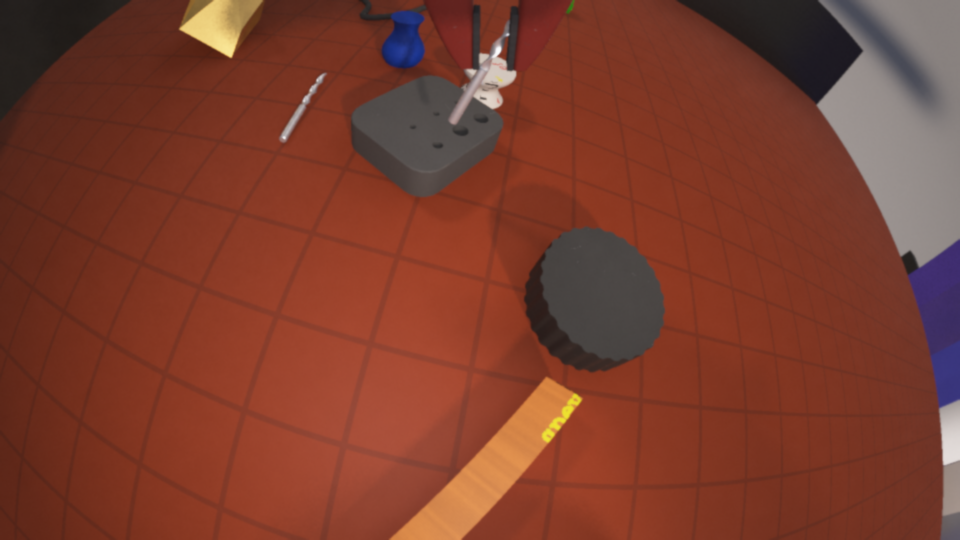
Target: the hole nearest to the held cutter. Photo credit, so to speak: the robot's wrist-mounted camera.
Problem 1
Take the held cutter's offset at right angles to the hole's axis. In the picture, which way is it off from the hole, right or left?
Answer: right

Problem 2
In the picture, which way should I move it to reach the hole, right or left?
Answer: left

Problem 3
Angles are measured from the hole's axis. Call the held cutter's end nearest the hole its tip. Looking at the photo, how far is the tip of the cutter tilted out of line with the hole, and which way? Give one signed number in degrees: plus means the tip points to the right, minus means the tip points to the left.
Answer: -14°

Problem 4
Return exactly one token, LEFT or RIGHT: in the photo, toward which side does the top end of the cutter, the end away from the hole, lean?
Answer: RIGHT

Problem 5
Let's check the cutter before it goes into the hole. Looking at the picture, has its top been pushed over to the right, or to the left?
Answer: Right

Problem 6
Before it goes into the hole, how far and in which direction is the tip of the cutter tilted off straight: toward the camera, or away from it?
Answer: 12° toward the camera

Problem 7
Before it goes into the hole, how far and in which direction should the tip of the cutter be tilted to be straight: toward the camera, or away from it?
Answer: 12° away from the camera
